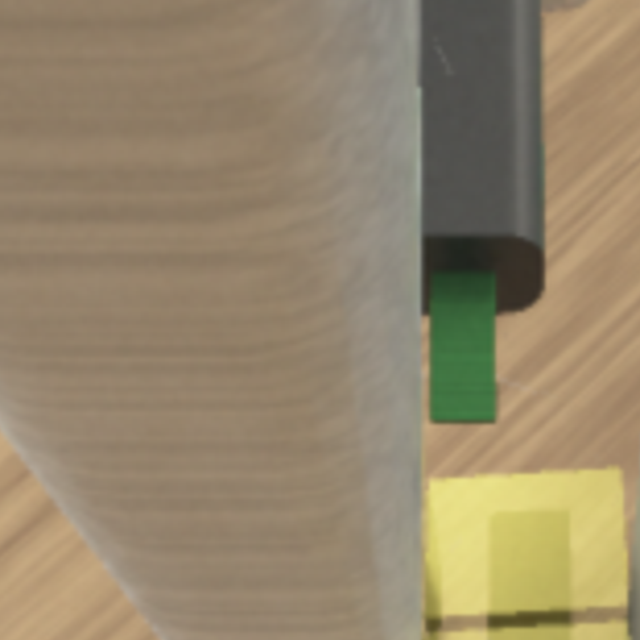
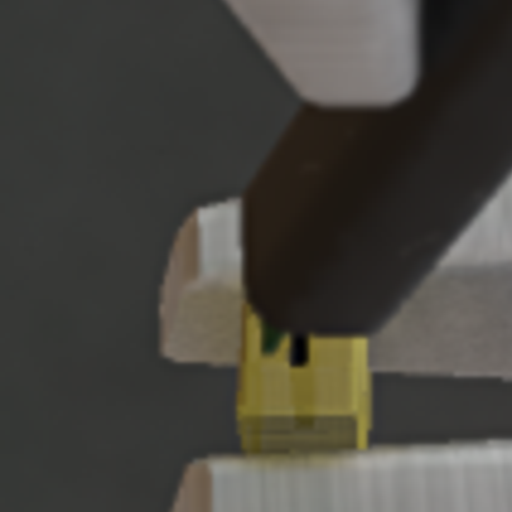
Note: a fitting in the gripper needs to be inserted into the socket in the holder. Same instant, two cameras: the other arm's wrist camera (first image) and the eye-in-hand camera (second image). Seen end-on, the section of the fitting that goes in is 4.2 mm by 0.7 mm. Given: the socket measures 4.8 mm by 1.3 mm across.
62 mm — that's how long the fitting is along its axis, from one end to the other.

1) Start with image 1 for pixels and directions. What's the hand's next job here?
Swing the fitting's back end 20 deg to the far side, pivoting on its tip. Twist it 5 deg clockwise, as seen from its back end. Shift the fitting 4.1 mm right and 1.8 mm to the near side. Then slide it straight in.
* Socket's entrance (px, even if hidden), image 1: x=529, y=518
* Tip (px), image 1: x=463, y=421
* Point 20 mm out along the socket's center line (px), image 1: x=528, y=304
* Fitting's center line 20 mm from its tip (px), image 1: x=462, y=150
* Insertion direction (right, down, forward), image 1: [-0.02, 0.75, -0.66]
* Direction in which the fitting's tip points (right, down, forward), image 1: [0.00, 0.93, -0.36]
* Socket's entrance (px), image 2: x=299, y=333
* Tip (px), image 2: x=264, y=325
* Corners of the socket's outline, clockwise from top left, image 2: x=290, y=299, x=311, y=299, x=308, y=366, x=287, y=366
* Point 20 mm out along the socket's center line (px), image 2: x=284, y=197
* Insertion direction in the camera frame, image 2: [0.01, 0.51, 0.86]
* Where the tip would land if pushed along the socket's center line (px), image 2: x=274, y=392
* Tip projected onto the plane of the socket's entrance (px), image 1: x=461, y=540
